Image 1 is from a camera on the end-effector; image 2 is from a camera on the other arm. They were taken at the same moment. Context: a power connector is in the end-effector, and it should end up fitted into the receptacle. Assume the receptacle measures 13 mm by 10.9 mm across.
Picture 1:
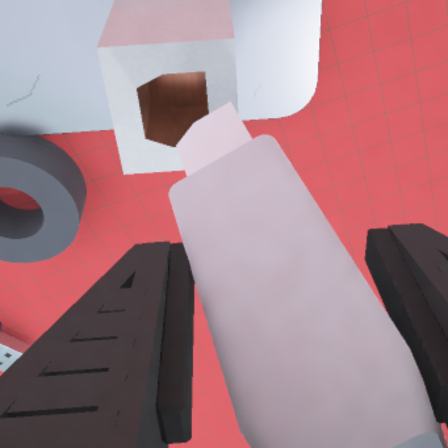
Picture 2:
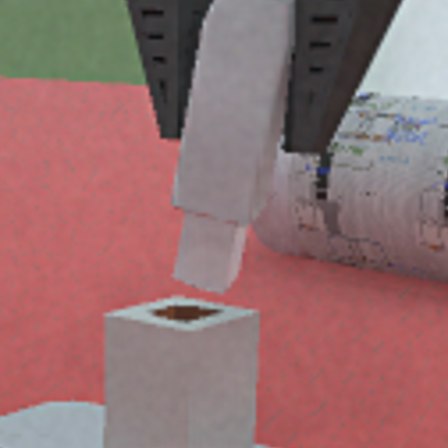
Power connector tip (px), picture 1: [218, 148]
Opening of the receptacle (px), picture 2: [183, 312]
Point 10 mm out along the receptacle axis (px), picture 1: [172, 144]
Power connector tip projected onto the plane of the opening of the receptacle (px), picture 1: [216, 123]
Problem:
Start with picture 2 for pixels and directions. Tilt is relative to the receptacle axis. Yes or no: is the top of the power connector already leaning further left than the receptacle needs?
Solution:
no
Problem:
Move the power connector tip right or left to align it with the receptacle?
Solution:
Left
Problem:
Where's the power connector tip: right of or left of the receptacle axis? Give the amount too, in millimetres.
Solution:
Right, 3.8 mm
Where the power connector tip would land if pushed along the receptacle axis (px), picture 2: [203, 320]
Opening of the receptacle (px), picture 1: [174, 112]
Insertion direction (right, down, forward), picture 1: [-0.05, -0.63, 0.77]
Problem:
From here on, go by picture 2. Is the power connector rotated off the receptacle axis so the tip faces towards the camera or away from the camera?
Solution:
Away
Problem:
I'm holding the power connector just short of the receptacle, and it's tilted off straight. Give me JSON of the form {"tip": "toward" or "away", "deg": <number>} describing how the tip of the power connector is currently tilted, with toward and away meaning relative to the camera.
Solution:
{"tip": "away", "deg": 8}
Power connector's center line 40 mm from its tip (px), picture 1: [319, 362]
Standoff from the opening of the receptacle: 7.9 mm
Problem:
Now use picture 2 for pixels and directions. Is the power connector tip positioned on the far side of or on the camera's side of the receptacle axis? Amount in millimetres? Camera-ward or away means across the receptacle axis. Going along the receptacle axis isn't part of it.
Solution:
Camera's side, 5.9 mm
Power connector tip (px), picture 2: [204, 279]
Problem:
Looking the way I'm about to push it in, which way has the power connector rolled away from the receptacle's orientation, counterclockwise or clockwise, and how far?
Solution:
Counterclockwise, 23°.
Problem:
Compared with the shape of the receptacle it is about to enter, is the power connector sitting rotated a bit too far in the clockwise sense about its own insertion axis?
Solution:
No
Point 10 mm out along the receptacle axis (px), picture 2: [184, 261]
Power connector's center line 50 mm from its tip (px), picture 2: [259, 7]
